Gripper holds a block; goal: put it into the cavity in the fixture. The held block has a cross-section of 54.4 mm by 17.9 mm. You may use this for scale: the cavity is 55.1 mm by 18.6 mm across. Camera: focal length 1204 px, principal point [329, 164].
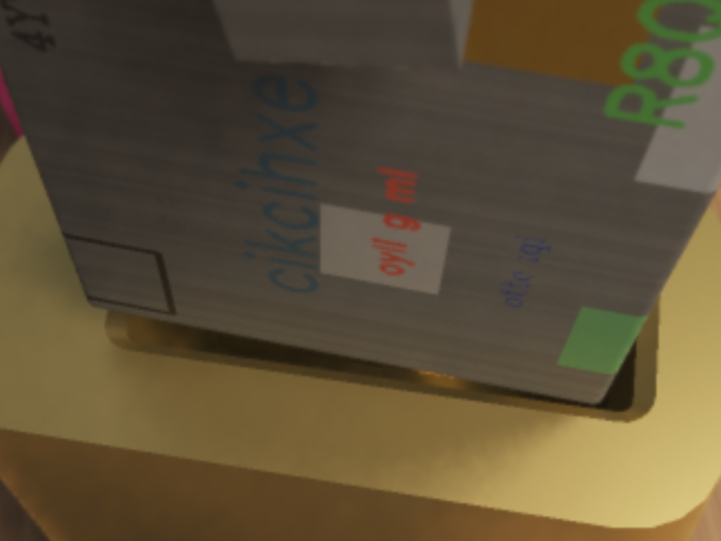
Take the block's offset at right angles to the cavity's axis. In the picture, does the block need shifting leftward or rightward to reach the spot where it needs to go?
It needs shifting rightward.

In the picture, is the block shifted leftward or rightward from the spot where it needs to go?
It's shifted leftward.

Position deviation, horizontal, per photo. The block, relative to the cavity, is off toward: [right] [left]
Left

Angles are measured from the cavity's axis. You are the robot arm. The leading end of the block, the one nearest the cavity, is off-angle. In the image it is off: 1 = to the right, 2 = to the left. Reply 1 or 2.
2

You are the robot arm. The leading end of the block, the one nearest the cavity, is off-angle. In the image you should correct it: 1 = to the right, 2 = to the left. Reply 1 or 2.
1

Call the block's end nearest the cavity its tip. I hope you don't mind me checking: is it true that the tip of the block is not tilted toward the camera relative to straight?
Yes
